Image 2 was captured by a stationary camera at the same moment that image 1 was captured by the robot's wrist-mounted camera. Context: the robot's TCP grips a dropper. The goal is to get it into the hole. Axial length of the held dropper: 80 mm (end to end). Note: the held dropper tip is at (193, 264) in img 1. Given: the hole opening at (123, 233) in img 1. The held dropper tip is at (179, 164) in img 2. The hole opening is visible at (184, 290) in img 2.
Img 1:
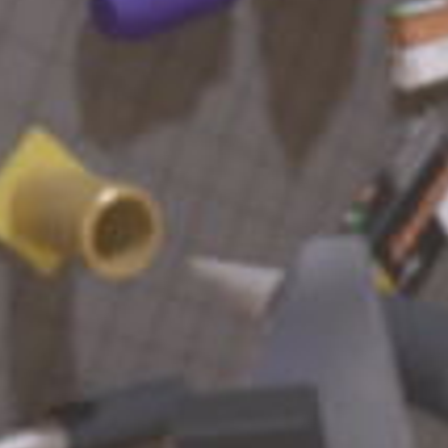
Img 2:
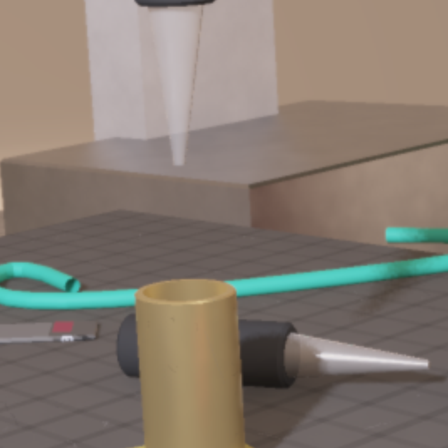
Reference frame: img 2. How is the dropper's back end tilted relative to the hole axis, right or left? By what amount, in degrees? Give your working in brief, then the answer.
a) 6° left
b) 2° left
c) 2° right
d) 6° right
Tip at (179, 164)
30 mm back along its center line: (176, 25)
If it were straight, that would be at (170, 25)
The difference has a component of 5.6 px right
At about 4.79 px/mm, that's 5.6 / 4.79 = 1.2 mm
Its back end leans asin(1.2 / 30) = 2° that way, so its tip points left
Answer: c
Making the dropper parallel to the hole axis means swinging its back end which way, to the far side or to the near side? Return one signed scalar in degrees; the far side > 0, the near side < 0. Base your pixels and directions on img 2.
+1
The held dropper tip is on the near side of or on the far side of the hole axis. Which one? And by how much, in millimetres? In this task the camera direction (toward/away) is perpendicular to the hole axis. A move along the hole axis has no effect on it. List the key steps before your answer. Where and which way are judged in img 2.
Img 2: tip at (179, 164), hole at (184, 290)
Img 1: tip at (193, 264), hole at (123, 233)
Let g be the gap along the axis, d the offset away from img 2's camera, and s the offset to the right in img 2
s ≈ 0.5 mm
In img 2 it looks 27.2 mm out along the axis: 0.97 g + 0.24 d = 27.2
In img 1 it looks 1.0 mm across the axis (down is positive): 0.69 d + 0.72 s = 1.0
Solving: g = 27.8 mm, d = 0.9 mm
Answer: Far side, 0.9 mm
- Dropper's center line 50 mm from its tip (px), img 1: (353, 328)
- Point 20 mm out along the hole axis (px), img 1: (173, 251)
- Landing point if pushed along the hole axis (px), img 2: (187, 289)
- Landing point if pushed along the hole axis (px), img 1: (122, 237)
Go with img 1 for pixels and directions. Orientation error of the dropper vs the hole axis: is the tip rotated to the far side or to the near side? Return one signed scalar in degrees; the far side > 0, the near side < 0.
+2
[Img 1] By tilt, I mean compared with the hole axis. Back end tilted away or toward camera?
toward
